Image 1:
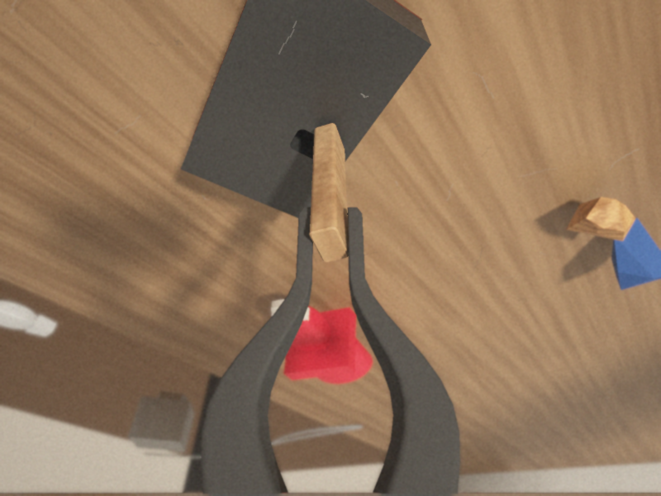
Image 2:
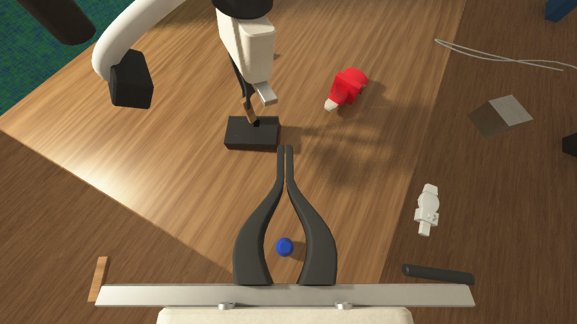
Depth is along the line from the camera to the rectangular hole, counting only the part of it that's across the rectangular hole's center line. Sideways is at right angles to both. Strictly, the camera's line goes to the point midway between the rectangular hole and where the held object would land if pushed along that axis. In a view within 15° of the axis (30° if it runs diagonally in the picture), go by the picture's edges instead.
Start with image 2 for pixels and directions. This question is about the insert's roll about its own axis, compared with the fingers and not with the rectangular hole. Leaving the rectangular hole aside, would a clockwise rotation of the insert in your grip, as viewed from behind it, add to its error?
No
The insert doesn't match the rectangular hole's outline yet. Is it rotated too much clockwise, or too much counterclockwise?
It's rotated too much clockwise.
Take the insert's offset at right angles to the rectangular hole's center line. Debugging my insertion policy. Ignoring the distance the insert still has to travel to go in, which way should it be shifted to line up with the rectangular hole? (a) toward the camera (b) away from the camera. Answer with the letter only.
a
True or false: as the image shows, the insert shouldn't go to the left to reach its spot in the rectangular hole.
True
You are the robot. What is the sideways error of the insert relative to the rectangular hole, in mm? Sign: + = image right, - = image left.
-3.8 mm
